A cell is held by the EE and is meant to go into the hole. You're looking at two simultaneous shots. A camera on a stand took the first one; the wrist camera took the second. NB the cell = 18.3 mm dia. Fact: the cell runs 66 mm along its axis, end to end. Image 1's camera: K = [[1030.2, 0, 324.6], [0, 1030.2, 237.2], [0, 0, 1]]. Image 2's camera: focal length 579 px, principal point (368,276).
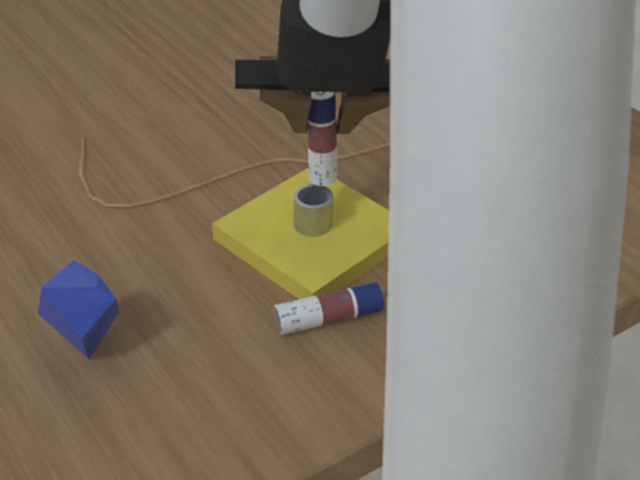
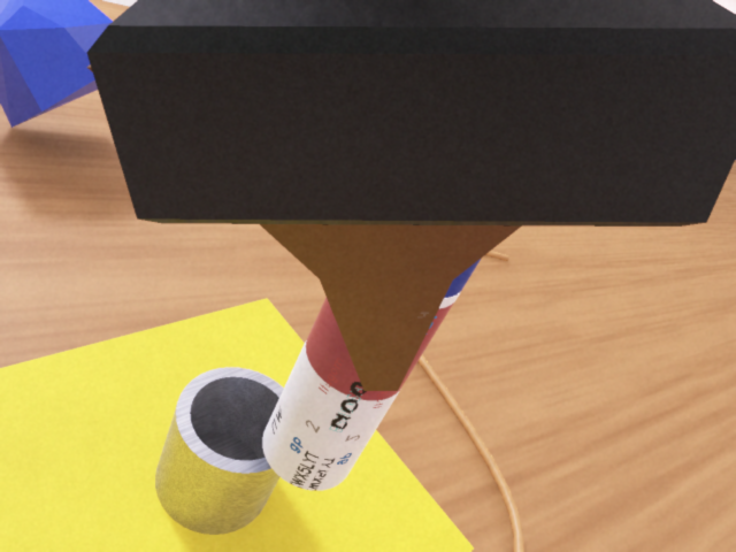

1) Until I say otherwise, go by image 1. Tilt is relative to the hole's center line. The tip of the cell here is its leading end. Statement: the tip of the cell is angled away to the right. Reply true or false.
true

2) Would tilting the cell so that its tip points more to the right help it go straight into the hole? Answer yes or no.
no

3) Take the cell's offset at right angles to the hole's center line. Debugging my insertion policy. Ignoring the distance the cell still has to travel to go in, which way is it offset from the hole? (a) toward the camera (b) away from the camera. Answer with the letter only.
b

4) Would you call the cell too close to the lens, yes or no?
No

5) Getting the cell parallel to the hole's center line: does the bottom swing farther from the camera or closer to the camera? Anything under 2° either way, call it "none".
none
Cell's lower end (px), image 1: (323,177)
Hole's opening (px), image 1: (313,195)
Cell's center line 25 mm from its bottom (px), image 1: (322,146)
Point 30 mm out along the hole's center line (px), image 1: (313,157)
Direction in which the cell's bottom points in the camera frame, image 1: [0.03, 0.77, 0.64]
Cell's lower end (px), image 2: (307,449)
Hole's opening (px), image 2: (241,416)
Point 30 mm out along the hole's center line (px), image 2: (285,312)
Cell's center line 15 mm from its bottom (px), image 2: (334,399)
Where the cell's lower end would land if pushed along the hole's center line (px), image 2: (301,461)
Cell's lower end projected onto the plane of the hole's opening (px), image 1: (323,183)

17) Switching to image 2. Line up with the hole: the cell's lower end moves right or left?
Left

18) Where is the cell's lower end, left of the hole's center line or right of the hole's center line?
Right

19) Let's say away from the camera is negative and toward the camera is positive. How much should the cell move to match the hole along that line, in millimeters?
-3.6 mm

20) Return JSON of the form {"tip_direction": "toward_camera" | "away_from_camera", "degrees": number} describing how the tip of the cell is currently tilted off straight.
{"tip_direction": "toward_camera", "degrees": 2.5}

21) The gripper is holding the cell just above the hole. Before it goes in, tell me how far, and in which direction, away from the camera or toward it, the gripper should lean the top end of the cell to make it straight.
2.5 degrees, toward the camera
